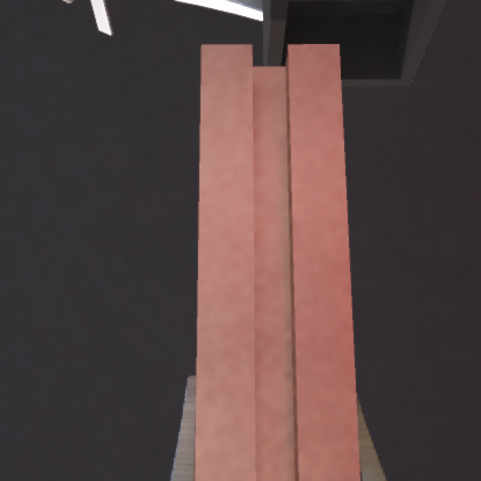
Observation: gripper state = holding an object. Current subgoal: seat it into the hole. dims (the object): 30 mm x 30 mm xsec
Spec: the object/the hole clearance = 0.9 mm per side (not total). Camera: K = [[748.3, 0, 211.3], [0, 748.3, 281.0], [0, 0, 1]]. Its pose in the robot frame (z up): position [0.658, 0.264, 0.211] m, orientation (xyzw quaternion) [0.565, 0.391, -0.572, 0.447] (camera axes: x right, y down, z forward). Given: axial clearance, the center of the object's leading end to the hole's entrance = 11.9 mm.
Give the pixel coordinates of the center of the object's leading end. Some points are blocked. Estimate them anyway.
(266, 82)
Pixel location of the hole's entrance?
(349, 43)
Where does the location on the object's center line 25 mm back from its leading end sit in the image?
(268, 178)
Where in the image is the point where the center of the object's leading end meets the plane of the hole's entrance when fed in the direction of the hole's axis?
(266, 39)
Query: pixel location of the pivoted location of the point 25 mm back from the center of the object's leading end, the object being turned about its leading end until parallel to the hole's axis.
(268, 178)
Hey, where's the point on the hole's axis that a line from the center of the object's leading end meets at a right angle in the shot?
(351, 86)
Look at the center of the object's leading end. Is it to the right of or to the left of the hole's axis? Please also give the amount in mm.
left, 19.9 mm
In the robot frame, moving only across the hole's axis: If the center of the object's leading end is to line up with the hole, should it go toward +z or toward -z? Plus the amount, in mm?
-z, 20.1 mm
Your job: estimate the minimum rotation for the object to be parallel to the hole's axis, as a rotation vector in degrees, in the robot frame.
[0, 0, 0]
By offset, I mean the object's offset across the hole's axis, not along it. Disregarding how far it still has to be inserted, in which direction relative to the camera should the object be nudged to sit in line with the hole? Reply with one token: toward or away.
away
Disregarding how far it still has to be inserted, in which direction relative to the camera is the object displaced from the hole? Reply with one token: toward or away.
toward
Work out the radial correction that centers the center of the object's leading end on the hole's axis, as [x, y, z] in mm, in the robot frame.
[0.9, -2.9, -20.1]
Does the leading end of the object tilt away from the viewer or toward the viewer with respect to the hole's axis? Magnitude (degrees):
0°
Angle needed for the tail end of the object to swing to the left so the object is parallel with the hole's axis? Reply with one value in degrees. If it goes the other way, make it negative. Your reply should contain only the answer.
0
